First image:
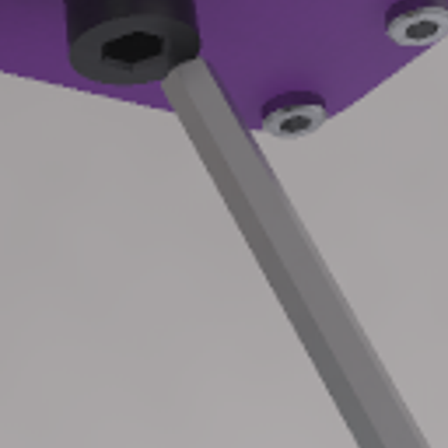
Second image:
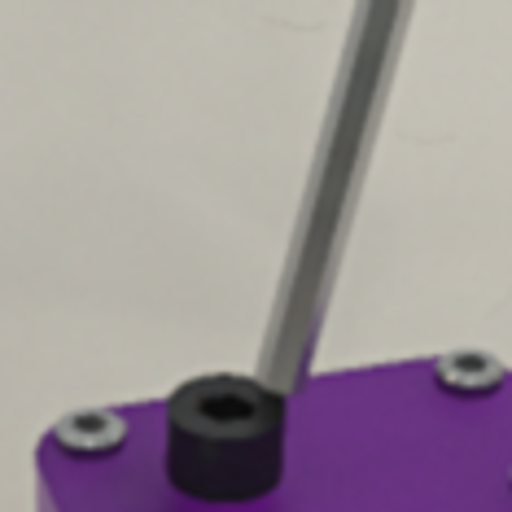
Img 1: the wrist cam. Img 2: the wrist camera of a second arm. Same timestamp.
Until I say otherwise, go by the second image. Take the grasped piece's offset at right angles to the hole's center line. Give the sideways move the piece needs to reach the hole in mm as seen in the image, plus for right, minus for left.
-4.3 mm
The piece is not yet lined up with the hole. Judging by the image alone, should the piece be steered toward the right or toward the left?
Toward the left
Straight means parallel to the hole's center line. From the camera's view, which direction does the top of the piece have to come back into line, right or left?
Left
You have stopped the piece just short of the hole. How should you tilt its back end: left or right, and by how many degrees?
Left, 13°
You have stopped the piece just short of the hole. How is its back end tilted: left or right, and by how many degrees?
Right, 13°
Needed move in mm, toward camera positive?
1.7 mm
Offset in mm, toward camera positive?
-1.7 mm
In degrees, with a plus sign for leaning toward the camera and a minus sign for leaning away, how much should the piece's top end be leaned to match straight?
+15°
